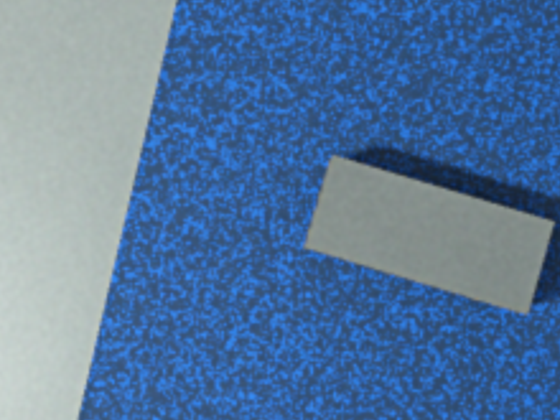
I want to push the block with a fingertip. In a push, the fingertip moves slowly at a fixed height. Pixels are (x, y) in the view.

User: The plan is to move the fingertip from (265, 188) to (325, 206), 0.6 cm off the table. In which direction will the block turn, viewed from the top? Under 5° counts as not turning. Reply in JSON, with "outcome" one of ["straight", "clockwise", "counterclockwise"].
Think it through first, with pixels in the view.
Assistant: In the view, it goes mostly right.
The center of mass is at (424, 235).
The push's line passes through the center of mass.
Pushing right, through the center of mass, slides it with almost no turn.
Answer: {"outcome": "straight"}
